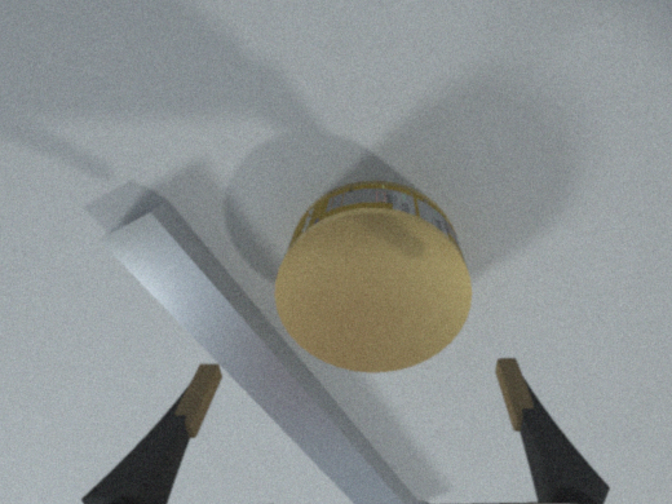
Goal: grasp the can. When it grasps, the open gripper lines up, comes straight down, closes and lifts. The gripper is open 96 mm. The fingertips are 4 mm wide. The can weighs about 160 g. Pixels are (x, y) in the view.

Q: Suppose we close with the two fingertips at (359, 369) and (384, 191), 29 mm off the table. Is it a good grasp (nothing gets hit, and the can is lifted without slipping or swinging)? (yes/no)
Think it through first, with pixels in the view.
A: Way in: clear.
The fingers overlap it by 6 mm from their tips.
Width at the pads: 84 mm
Once gripped, the pads press on it head-on.
Weight: about 160 g
Center of mass: (374, 278), 2 mm horizontally from the middle of where it's gripped
The pads can hold that.
Answer: yes
